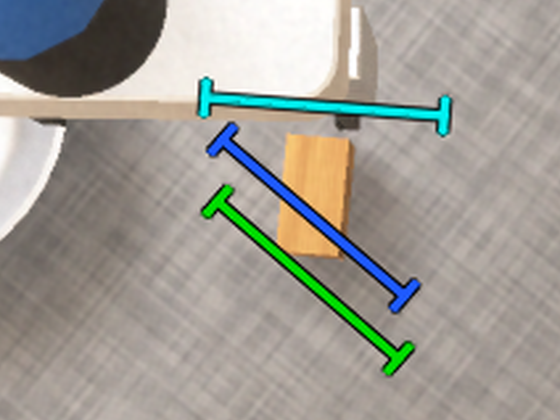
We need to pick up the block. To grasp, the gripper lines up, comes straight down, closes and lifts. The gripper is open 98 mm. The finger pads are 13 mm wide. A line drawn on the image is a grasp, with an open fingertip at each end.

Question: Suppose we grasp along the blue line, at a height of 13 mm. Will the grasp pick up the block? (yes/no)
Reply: yes
